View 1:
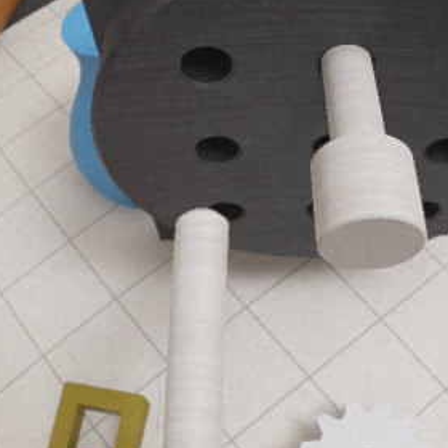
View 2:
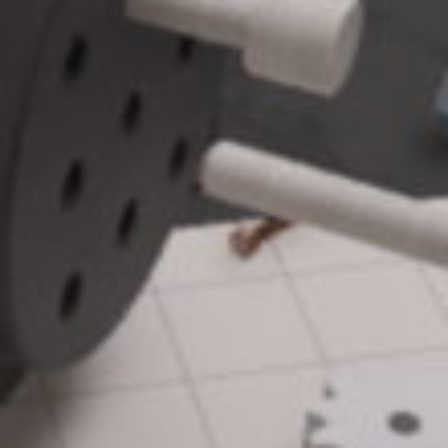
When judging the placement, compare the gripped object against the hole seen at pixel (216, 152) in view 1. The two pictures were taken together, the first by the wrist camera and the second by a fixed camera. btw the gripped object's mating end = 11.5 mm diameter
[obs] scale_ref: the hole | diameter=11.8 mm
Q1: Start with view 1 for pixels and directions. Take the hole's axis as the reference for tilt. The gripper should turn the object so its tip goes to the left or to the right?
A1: So the tip goes to the left.
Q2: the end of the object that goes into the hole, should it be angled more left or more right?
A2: left
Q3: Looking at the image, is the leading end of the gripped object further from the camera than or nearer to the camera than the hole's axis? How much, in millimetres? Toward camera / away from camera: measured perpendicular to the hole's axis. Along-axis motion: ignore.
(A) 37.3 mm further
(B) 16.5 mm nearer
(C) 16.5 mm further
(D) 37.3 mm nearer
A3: B
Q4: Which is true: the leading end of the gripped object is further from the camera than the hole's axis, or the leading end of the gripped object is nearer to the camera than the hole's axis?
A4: Nearer
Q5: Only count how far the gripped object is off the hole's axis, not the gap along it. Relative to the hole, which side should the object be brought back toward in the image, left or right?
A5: Right
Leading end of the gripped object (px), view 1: [202, 217]
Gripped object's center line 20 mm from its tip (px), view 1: [198, 299]
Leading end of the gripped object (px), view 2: [207, 165]
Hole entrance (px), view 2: [74, 185]
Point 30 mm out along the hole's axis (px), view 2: [195, 222]
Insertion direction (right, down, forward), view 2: [-0.89, -0.33, 0.30]
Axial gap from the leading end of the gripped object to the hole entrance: 32.3 mm
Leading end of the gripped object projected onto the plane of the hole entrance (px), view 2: [72, 125]
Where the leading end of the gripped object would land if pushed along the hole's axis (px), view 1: [206, 111]
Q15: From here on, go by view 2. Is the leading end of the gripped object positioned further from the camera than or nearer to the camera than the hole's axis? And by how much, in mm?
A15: 11.3 mm nearer
